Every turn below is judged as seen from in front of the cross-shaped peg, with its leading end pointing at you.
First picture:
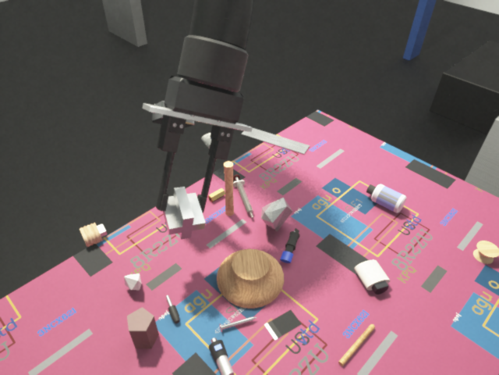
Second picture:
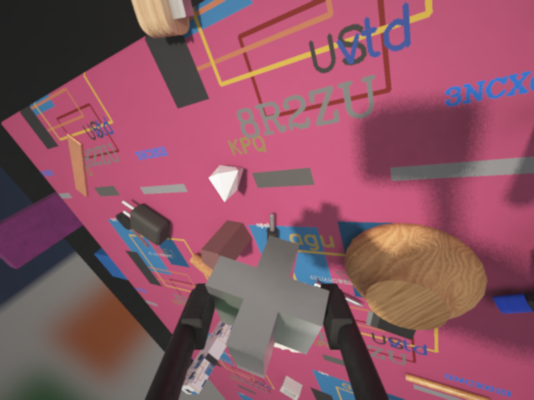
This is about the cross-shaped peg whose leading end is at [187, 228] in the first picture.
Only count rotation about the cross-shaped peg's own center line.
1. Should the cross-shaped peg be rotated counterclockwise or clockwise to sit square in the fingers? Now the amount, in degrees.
19° clockwise
